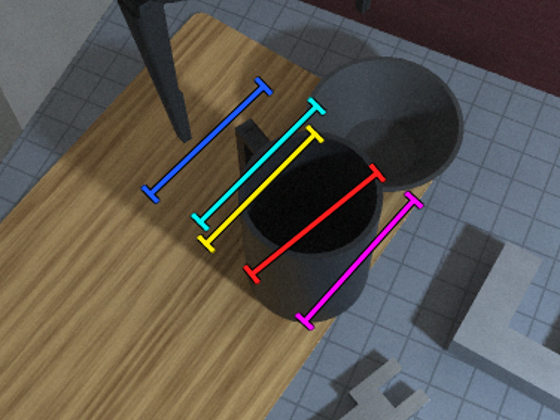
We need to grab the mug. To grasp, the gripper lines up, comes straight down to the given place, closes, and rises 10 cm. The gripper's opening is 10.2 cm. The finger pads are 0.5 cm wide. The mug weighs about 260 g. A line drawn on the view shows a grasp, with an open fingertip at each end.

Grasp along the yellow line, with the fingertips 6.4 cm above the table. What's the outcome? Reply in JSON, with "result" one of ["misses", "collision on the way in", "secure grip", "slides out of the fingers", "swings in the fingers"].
{"result": "secure grip"}
